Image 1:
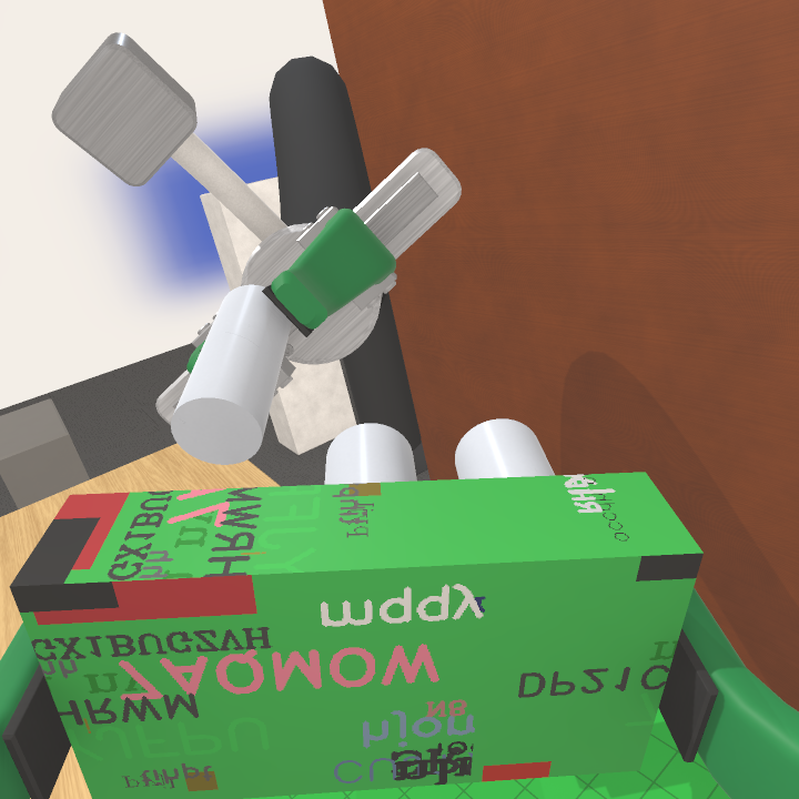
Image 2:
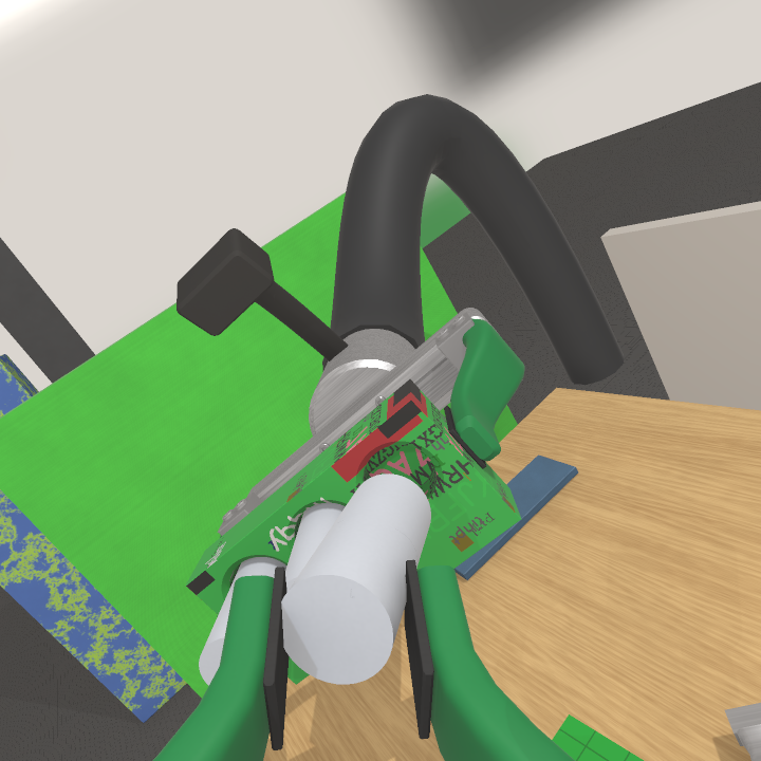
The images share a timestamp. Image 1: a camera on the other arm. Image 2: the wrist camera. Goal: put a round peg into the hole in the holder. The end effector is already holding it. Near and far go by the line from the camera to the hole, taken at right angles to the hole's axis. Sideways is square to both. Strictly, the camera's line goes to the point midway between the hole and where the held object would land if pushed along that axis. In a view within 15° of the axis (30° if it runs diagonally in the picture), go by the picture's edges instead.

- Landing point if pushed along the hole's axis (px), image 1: (178, 535)
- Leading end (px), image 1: (216, 432)
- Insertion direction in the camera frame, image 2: [0.03, -0.29, 0.96]
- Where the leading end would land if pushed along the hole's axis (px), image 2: (392, 455)
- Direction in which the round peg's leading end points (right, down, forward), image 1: [0.00, 0.63, -0.78]
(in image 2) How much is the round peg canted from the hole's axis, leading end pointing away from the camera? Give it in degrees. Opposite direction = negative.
6
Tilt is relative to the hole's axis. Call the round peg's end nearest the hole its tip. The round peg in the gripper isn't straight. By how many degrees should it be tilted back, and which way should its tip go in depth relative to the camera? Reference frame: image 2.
6°, tip toward the camera
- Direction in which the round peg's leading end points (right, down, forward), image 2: [0.20, -0.19, 0.96]
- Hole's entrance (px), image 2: (399, 482)
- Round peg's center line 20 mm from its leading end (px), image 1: (235, 376)
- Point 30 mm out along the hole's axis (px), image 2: (399, 536)
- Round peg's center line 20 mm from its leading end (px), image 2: (372, 551)
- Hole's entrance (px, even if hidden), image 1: (209, 570)
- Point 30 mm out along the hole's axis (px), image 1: (237, 471)
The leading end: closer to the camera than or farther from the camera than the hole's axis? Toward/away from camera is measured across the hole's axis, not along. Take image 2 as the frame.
Closer
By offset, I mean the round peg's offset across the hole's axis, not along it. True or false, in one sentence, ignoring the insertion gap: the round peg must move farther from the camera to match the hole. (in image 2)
True, it must move farther from the camera.
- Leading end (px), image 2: (390, 512)
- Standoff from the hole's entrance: 33.6 mm
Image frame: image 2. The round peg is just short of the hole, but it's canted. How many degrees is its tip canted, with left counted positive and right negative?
-10°
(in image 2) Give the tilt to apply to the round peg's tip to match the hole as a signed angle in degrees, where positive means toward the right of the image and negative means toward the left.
-10°
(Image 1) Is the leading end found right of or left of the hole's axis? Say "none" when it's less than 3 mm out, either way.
Left
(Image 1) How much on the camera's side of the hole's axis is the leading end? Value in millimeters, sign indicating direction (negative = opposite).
5.8
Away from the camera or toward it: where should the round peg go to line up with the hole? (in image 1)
Away from it
